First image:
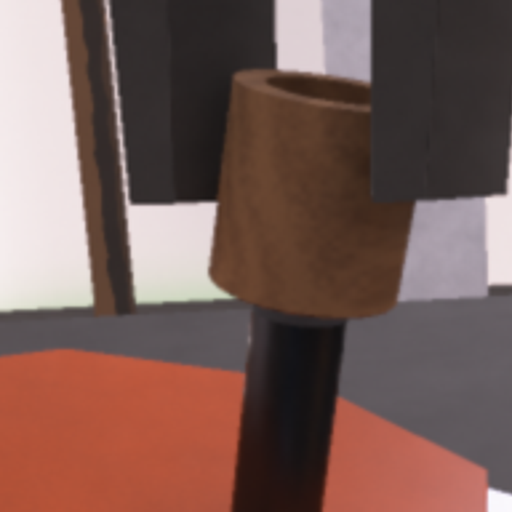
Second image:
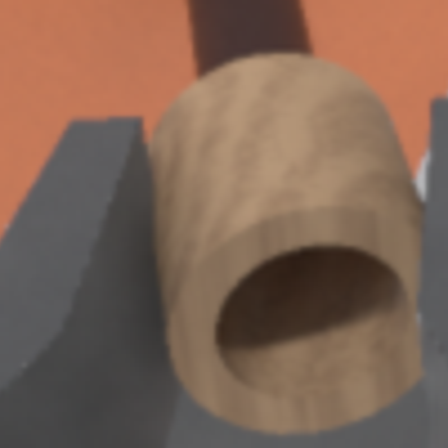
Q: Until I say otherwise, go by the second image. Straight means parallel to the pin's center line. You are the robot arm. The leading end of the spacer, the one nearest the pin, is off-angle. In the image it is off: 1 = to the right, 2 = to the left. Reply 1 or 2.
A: 2
